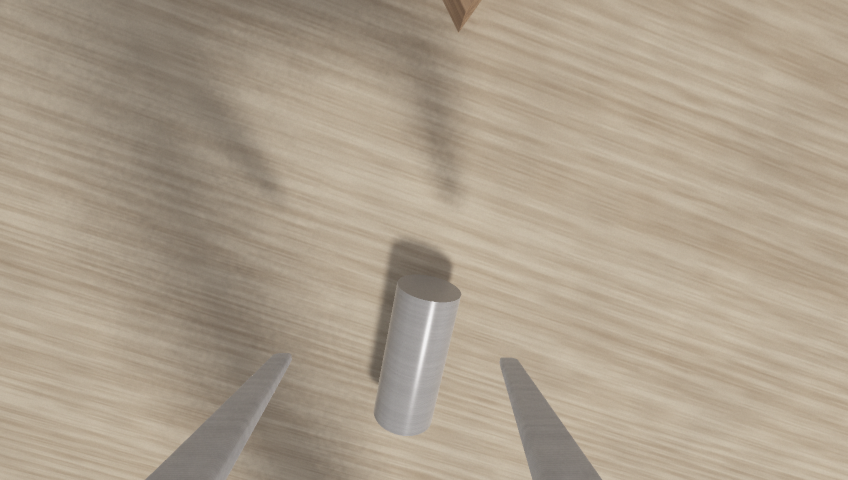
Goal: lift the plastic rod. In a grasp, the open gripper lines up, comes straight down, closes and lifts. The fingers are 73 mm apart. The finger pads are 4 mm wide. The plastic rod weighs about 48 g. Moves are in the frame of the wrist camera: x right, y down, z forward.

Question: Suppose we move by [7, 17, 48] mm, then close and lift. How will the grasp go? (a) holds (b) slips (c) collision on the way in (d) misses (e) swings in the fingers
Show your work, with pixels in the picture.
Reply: Open fingertips: [338, 364] and [494, 367]
Their height above the table: 27 mm
Way in: clear.
The fingers overlap it by 4 mm from their tips.
They meet a corner or a slope.
That's too steep for friction to hold.
Answer: b
